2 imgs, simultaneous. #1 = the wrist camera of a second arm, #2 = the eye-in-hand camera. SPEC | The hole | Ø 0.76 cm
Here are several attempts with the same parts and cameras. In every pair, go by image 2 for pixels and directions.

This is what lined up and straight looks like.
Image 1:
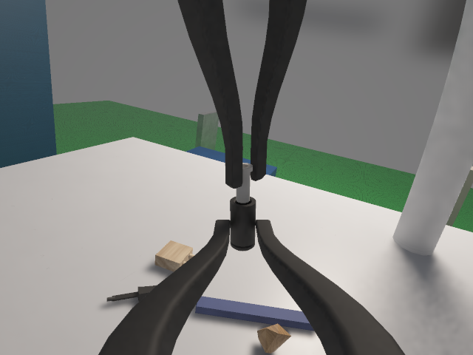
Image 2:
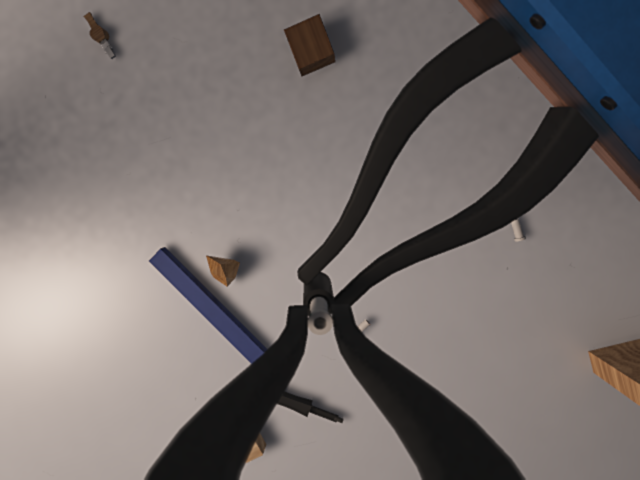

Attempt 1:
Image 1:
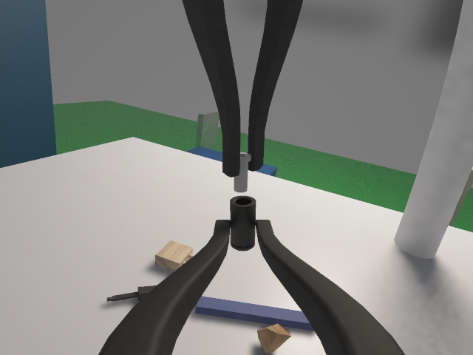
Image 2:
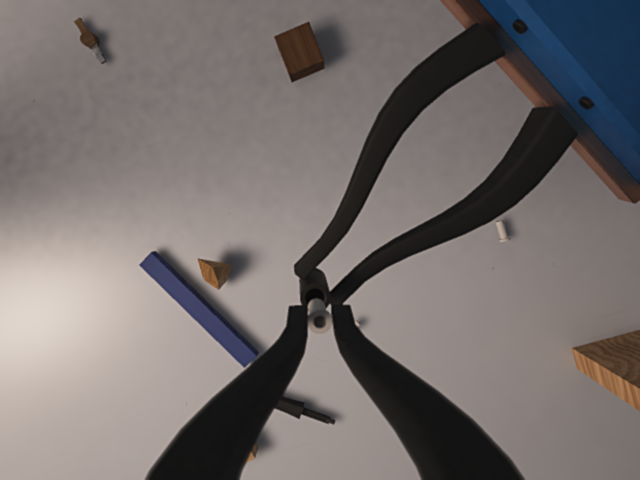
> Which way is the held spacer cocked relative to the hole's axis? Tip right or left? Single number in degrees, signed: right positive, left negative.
-1
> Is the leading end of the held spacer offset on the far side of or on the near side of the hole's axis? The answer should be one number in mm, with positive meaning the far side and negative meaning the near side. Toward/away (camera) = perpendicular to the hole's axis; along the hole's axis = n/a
2
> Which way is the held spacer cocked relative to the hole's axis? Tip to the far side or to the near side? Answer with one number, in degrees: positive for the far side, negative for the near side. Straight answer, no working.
3
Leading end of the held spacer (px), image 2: (316, 306)
